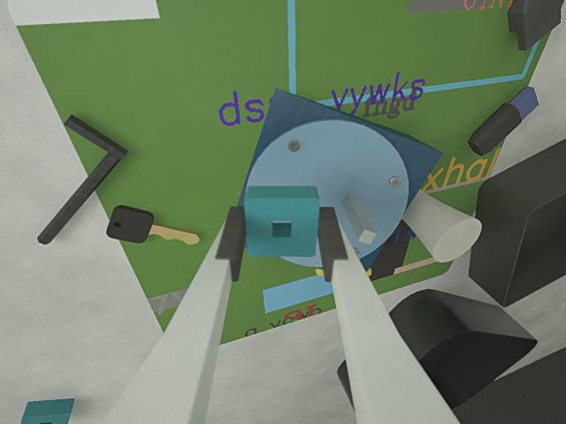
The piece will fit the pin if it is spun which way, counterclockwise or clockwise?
clockwise
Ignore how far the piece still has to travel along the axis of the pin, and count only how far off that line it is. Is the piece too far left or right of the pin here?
left
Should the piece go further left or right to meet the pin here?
right
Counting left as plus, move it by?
-35 mm
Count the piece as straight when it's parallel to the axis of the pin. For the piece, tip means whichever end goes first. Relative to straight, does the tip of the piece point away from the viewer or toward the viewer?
toward
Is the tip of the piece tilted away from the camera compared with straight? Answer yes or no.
no
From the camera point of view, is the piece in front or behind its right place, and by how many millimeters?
In front, 25 mm
